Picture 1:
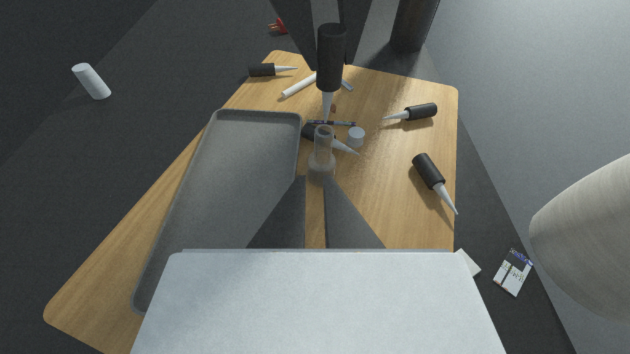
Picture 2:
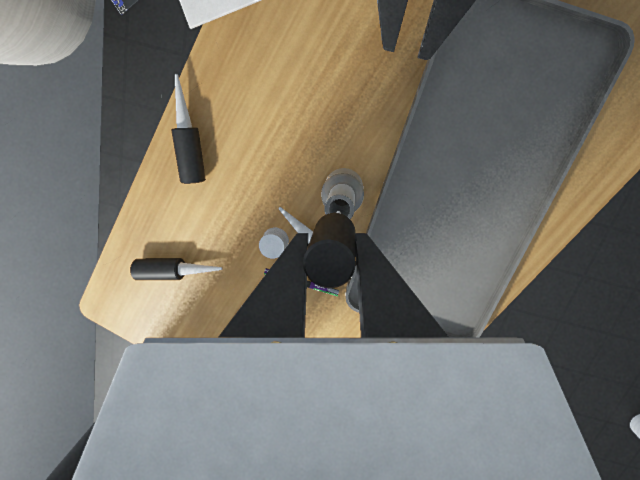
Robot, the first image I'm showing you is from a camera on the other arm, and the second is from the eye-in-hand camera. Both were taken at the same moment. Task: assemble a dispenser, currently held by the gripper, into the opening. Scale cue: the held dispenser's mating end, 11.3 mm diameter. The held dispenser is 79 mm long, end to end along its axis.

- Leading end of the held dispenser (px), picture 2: (338, 212)
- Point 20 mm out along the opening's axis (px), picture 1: (325, 113)
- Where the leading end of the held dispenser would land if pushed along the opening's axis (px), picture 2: (339, 208)
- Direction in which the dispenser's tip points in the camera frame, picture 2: [0.08, -0.32, 0.94]
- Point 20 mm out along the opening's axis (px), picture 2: (337, 217)
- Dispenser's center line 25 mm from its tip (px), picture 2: (336, 224)
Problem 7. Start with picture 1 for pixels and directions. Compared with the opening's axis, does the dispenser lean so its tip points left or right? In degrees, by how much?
0 degrees
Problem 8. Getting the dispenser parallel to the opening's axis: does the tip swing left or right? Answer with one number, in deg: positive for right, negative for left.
0
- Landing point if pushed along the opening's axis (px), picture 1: (324, 131)
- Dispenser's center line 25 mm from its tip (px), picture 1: (327, 99)
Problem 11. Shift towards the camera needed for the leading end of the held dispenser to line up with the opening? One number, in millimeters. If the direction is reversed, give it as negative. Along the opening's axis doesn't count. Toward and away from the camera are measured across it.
-1
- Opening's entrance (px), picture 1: (324, 130)
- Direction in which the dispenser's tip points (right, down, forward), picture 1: [-0.01, 0.58, 0.82]
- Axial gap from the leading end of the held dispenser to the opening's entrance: 11 mm
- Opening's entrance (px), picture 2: (339, 209)
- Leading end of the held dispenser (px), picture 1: (325, 122)
